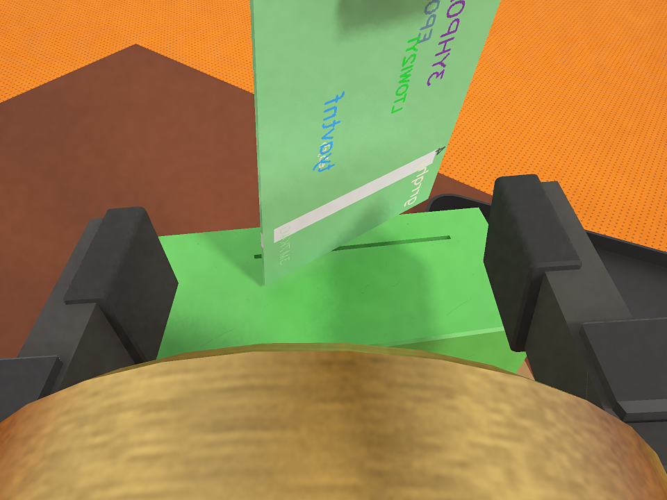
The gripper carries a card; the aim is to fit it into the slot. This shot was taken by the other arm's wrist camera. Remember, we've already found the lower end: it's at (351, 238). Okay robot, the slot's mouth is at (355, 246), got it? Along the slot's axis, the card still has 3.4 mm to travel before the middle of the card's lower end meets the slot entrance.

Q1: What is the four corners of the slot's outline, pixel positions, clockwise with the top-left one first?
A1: (257, 254), (446, 235), (447, 239), (258, 258)

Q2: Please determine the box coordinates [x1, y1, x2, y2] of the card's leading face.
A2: [267, 199, 424, 284]

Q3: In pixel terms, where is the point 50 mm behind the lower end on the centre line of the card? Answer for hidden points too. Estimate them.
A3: (383, 79)

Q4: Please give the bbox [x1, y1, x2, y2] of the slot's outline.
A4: [257, 235, 447, 258]

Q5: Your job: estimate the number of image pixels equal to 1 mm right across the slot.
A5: 3.7

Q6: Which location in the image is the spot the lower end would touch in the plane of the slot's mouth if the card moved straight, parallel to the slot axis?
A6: (350, 247)

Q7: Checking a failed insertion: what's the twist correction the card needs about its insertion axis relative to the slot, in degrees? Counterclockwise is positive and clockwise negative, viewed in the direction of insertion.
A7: -25.0°

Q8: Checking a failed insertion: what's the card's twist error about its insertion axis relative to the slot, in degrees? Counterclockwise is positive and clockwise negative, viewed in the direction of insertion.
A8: 25.0°

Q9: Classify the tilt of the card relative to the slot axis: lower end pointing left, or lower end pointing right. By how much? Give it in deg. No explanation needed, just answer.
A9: Left, 2.4 degrees

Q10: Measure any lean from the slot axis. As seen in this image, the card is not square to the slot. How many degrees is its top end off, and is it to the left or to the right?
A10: 2.4 degrees, to the right

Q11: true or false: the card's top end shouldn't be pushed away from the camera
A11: false

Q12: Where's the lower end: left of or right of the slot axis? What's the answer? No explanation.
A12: Left

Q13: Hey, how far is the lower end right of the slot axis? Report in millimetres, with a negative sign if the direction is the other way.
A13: -1

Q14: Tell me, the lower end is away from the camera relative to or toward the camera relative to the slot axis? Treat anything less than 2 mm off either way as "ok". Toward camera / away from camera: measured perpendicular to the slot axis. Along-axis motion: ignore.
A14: ok
